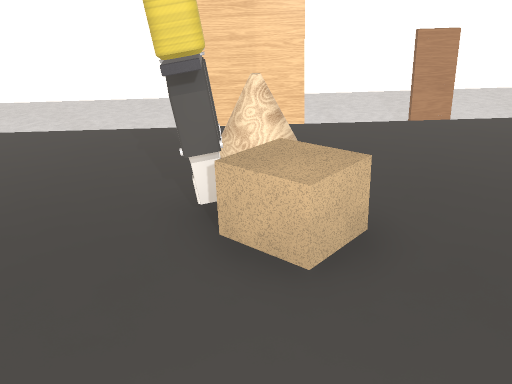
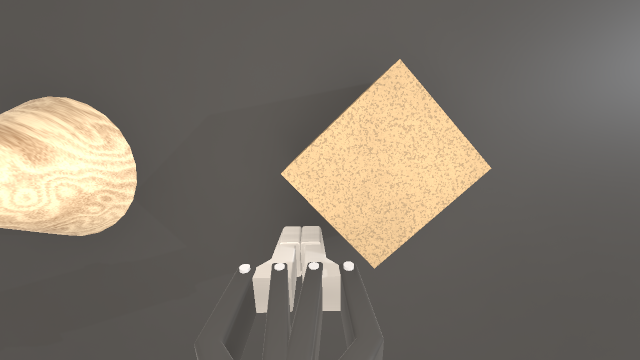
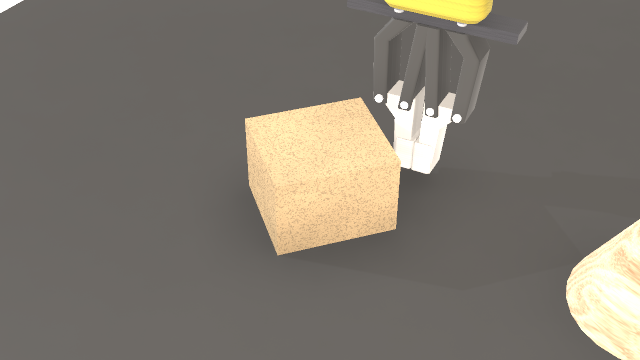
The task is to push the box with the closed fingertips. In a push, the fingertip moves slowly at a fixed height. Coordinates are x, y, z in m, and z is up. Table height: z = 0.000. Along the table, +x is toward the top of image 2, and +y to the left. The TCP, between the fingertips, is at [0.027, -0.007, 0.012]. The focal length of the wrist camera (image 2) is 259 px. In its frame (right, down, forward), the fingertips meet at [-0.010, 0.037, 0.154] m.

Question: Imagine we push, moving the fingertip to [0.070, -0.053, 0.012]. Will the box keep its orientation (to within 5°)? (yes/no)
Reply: no

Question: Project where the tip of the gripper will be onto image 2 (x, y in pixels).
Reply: [383, 170]
